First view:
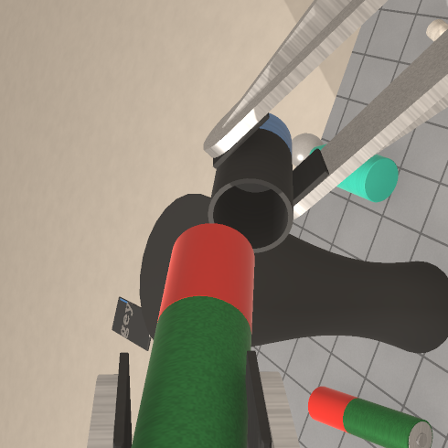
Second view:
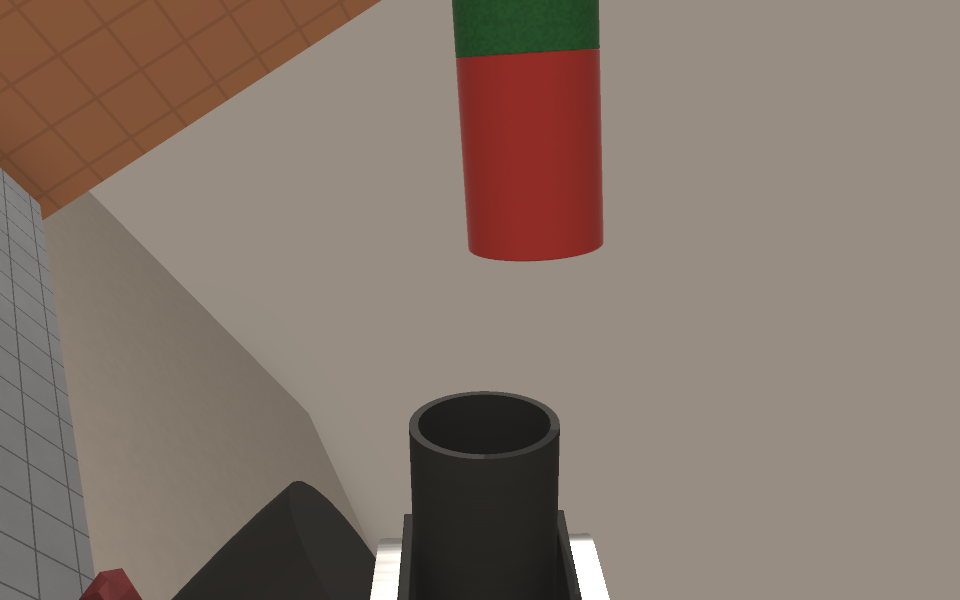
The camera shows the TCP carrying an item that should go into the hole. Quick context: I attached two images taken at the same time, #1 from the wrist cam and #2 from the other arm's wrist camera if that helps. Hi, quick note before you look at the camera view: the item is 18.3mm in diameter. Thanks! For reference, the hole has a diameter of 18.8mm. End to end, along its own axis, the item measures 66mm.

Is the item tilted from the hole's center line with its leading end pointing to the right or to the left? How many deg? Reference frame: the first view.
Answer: 1° left
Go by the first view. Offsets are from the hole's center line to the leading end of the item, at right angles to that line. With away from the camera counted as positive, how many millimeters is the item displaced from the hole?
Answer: -2.2 mm
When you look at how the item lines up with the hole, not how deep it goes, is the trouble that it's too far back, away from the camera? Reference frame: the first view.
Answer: No
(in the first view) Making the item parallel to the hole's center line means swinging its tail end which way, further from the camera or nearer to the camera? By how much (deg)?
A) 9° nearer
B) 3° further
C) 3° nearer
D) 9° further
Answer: C
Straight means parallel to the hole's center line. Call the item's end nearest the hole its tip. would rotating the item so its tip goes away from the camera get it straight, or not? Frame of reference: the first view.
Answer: yes
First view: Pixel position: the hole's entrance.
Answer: (250, 216)
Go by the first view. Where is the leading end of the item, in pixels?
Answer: (213, 257)
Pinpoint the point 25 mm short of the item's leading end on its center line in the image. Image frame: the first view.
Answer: (203, 332)
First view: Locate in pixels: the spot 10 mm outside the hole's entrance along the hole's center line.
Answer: (248, 236)
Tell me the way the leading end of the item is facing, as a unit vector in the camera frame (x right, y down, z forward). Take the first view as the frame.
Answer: [0.12, -0.49, 0.87]
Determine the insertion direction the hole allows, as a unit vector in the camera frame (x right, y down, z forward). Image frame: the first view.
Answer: [0.13, -0.43, 0.89]
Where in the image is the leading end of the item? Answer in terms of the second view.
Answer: (535, 247)
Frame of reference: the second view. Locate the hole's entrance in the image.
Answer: (484, 422)
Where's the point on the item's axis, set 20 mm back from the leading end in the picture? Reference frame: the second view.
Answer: (529, 95)
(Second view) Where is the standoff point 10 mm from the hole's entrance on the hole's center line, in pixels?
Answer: (483, 356)
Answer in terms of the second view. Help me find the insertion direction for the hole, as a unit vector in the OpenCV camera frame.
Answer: [0.01, 0.95, 0.31]
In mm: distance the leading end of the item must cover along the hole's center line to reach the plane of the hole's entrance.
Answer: 24.6 mm
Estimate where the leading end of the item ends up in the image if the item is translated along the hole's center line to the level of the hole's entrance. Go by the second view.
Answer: (533, 412)
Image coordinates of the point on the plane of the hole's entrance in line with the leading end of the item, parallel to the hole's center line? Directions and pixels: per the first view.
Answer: (221, 205)
